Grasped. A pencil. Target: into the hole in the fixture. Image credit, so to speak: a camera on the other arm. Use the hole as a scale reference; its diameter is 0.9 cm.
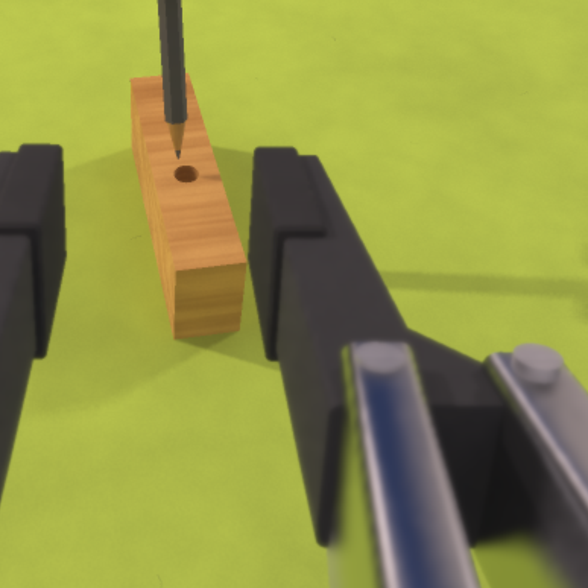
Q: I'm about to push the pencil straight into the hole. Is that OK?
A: Not yet. Tilt the pencil's top 5° to the right and 19° nearer to the camera, pivoting on its bottom. Move the pencil 3.0 mm to the right and 1.0 mm nearer to the camera. Then slide it straight in.
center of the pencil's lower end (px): (178, 158)
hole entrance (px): (186, 173)
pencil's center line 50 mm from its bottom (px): (170, 18)
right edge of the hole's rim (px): (198, 174)
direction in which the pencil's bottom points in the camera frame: [0.06, 0.90, 0.44]
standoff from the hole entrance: 6.3 mm
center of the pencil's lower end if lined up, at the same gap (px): (186, 160)
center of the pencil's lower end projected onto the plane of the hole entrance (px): (178, 171)
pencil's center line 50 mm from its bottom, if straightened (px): (181, 40)
